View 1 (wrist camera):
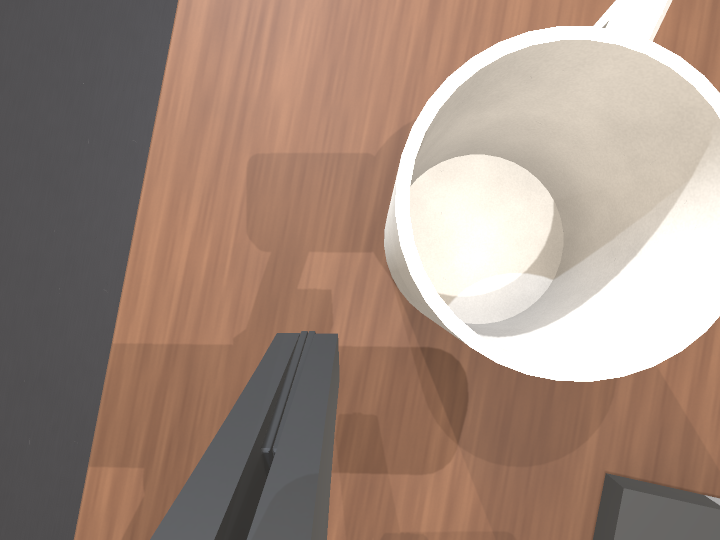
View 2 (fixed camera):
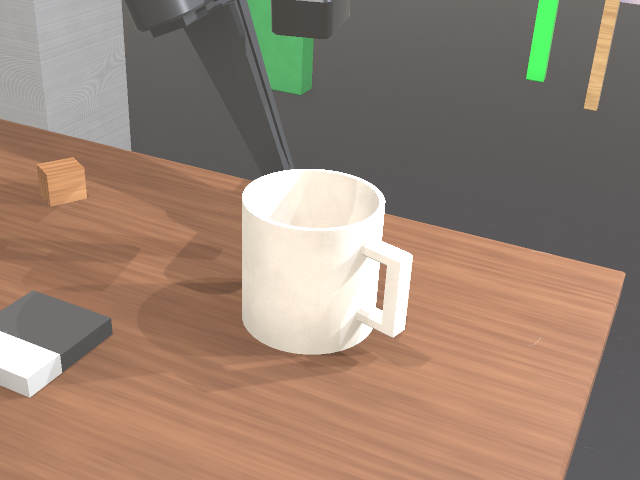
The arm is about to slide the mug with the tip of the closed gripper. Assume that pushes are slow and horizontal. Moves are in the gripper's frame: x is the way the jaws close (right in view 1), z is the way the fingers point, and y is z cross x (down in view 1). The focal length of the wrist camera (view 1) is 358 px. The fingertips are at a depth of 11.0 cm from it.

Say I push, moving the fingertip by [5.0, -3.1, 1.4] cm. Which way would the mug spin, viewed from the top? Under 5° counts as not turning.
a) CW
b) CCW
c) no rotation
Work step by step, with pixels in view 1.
The push goes from [310, 352] to [475, 243].
In view 1, it goes mostly right.
The center of mass is at [507, 216]. Projected to the push's height, it's at [541, 200].
The push's line passes through the center of mass.
Pushing right, through the center of mass, slides it with almost no turn.
Answer: c
